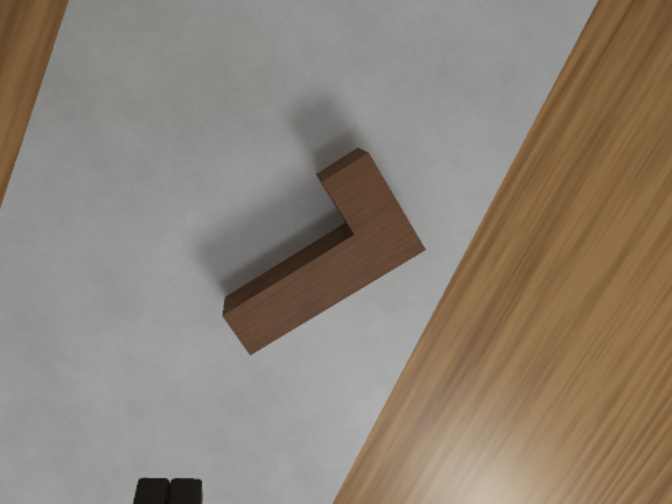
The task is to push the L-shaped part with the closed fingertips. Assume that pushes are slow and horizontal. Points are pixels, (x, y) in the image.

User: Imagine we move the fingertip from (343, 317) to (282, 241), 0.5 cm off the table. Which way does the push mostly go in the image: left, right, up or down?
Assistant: up

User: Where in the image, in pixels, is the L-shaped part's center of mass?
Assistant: (328, 255)

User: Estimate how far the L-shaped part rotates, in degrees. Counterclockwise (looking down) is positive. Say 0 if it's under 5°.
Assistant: -40
